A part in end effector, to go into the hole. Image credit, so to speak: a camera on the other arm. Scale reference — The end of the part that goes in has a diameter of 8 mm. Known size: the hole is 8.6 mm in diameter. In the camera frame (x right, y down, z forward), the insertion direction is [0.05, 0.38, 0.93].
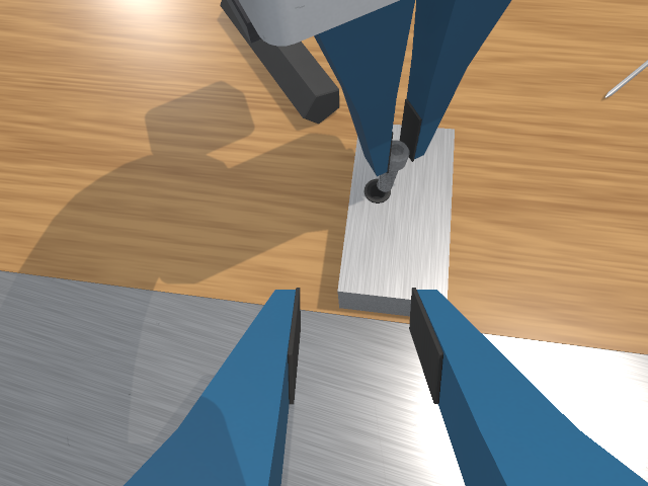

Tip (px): (384, 185)
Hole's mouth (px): (377, 190)
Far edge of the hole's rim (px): (378, 183)
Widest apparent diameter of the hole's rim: 17 px
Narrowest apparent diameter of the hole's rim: 15 px
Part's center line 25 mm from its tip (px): (394, 155)
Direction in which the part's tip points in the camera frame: [-0.08, 0.46, 0.88]
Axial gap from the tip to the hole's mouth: 5.1 mm
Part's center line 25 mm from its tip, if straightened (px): (387, 159)
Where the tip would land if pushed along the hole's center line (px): (383, 190)

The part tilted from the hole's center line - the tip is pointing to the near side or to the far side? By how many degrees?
Near side, 6.4°

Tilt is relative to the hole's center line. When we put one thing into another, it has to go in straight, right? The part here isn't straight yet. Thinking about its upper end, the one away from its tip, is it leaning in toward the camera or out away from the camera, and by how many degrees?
Out away from the camera, 6.4 degrees.

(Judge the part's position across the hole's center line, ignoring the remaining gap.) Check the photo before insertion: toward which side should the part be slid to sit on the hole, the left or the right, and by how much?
The left, 3.2 mm

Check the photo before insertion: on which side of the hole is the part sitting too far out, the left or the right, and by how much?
The right, 3.2 mm

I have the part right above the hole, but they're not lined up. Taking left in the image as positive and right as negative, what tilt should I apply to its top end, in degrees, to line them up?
6.9°

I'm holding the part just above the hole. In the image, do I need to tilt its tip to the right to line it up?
Yes
